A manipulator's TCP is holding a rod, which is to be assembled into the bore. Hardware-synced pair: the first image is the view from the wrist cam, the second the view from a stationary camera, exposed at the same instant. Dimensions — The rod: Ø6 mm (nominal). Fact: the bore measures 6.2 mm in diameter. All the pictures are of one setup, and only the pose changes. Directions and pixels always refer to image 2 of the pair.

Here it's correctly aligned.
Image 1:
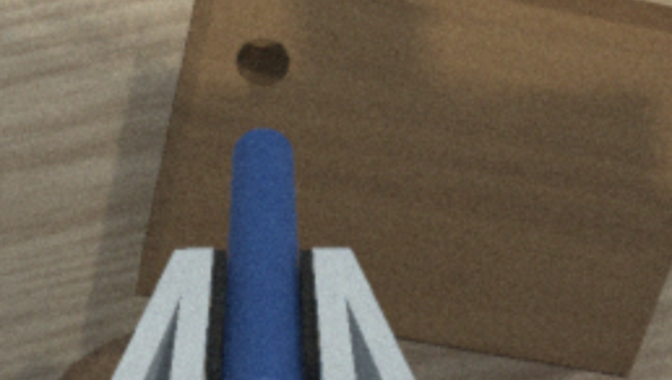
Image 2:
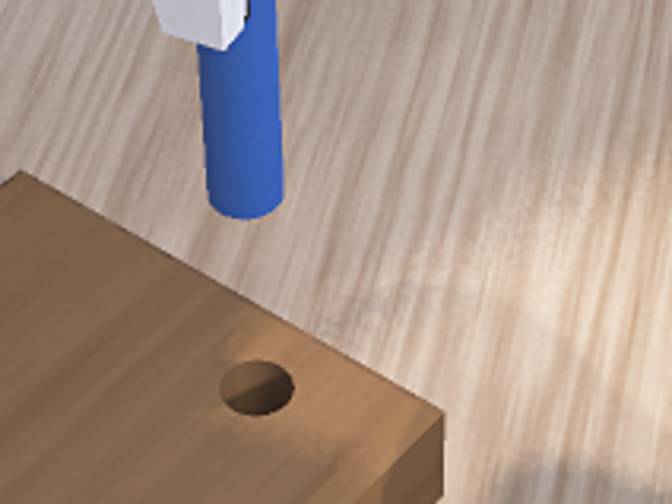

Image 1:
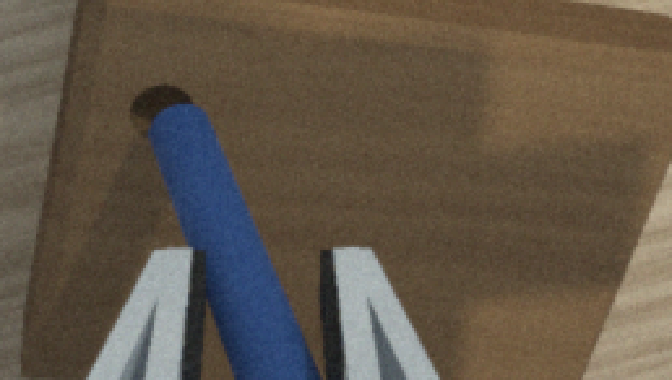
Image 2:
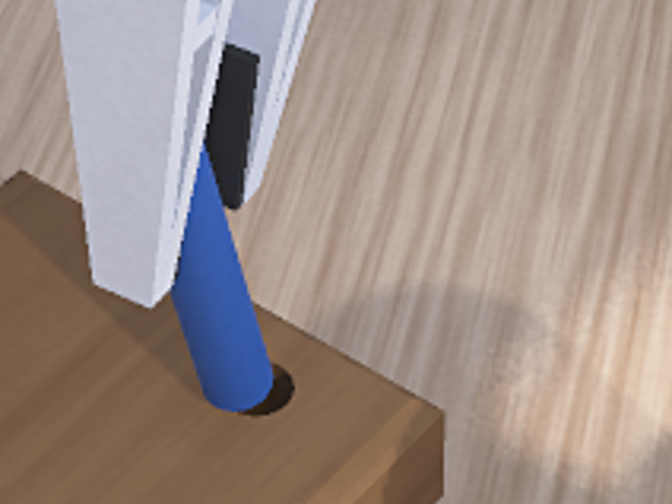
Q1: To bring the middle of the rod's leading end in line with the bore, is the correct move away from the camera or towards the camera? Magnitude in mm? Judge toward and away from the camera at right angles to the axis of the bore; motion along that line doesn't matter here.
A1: away, 0.8 mm
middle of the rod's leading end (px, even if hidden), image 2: (238, 385)

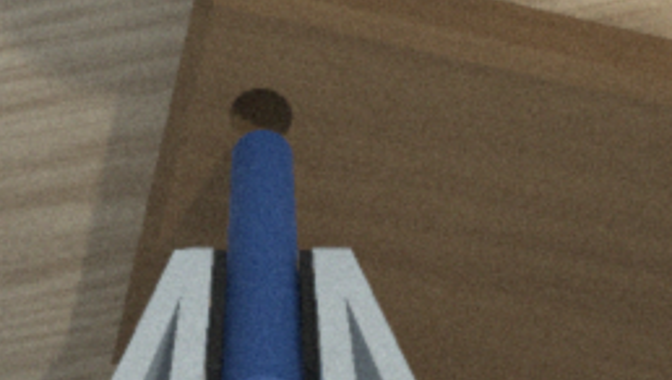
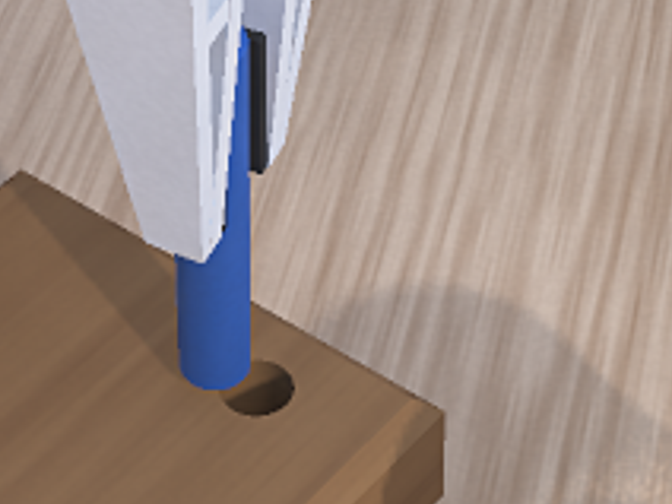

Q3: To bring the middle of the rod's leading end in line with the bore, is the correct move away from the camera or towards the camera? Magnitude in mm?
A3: towards, 1.7 mm
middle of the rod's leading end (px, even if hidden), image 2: (214, 365)

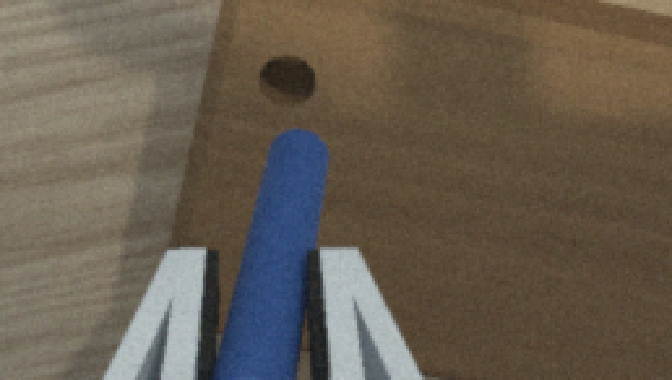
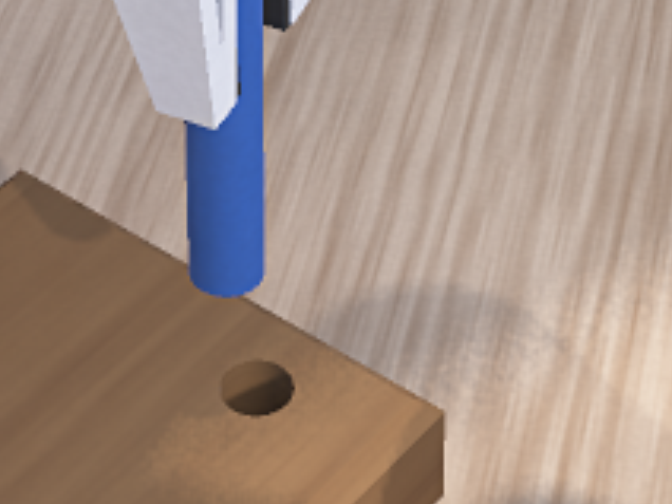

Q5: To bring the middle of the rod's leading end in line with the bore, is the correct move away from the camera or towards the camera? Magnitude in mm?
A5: away, 0.8 mm
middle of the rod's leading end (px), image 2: (226, 276)
